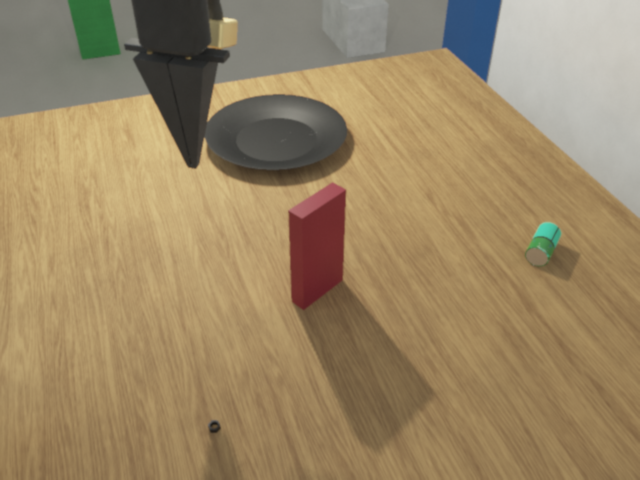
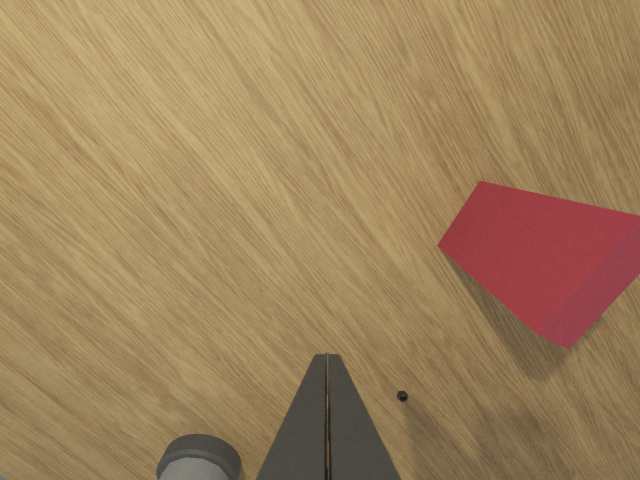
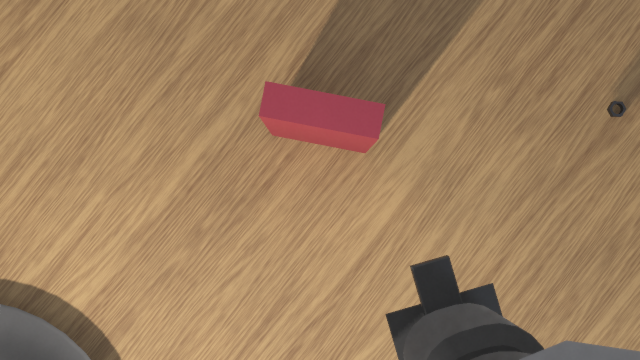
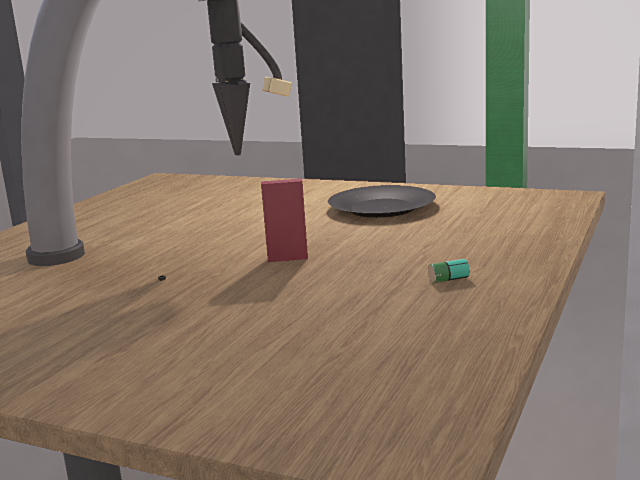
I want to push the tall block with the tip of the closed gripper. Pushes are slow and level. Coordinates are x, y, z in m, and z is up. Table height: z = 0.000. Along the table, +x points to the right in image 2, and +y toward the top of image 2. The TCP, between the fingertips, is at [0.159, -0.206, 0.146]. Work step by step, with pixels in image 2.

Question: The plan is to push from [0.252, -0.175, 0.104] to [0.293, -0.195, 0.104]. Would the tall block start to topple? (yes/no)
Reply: Center of mass: [512, 242]
Path: [528, 245] to [604, 285]
The push is 0.104 m up, and the edge of the base is 0.009 m past the center of mass.
Tipping takes table friction over about 0.1, and most tables have more.
Answer: yes
